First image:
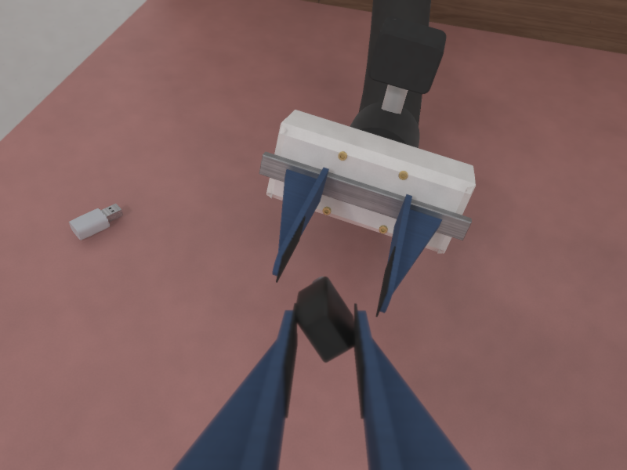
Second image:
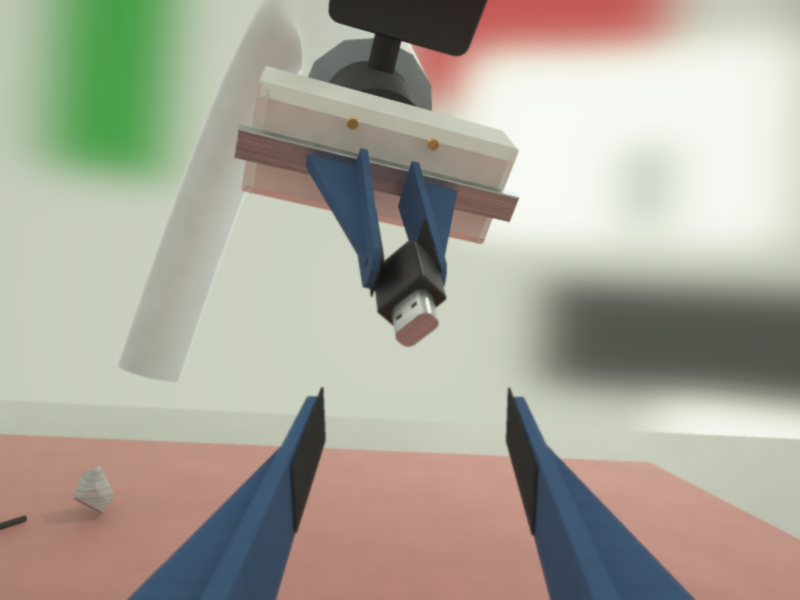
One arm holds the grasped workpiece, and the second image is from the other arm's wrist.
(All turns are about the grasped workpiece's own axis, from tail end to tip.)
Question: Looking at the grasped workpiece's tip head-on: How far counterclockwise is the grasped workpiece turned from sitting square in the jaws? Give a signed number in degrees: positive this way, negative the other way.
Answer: -32.0
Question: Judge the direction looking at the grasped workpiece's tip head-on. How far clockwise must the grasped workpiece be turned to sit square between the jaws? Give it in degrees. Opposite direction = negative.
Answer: -32.0
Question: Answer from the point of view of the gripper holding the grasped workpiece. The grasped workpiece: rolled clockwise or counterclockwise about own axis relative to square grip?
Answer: Counterclockwise
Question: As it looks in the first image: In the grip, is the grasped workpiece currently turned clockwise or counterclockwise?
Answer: Counterclockwise
